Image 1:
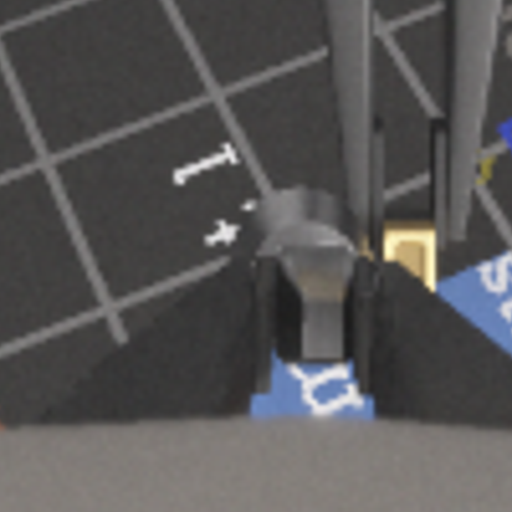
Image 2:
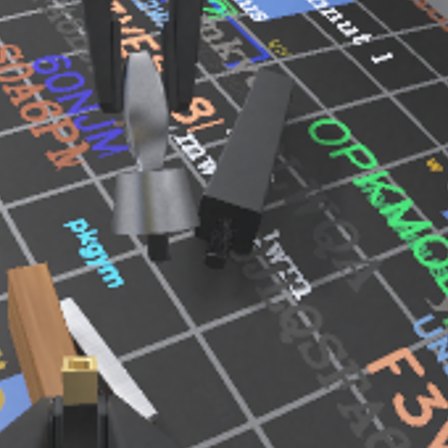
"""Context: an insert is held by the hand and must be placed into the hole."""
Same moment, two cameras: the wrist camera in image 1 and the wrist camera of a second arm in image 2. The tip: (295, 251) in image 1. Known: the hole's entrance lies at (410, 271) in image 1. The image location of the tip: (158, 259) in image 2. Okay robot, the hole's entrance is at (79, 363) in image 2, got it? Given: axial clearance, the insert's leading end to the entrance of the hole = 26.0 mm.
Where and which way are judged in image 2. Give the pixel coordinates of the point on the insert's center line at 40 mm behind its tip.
(140, 78)

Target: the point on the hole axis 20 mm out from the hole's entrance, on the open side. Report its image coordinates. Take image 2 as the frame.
(78, 280)

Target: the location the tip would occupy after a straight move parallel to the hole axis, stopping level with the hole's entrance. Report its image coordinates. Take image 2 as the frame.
(158, 371)

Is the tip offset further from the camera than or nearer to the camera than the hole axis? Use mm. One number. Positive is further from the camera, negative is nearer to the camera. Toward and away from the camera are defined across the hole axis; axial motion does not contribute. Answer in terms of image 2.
-7.5

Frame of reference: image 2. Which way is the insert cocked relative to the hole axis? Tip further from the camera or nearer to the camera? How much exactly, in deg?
0.0°

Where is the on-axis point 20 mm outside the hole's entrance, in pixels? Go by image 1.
(417, 299)

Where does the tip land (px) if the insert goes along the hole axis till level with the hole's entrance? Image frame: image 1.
(298, 220)

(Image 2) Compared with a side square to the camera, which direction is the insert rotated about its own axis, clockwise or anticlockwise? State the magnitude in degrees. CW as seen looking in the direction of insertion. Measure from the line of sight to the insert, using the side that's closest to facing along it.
Unclear from this view: probably between 8.0° clockwise and 24.0° anticlockwise. A closer look or another angle would help.

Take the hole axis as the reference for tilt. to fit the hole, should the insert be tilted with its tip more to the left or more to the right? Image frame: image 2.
left

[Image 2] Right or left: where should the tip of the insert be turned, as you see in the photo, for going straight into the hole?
left

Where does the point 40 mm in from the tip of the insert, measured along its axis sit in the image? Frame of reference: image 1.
(319, 318)
